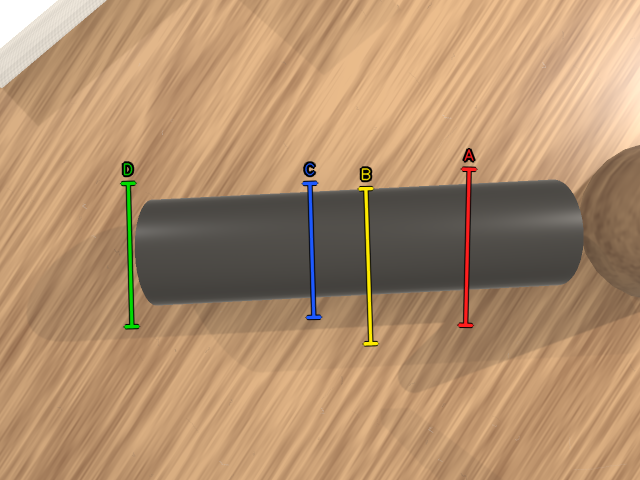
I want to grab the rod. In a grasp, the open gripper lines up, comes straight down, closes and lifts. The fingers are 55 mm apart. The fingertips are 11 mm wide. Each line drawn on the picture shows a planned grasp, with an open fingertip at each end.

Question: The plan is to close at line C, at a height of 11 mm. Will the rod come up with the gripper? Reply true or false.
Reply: true
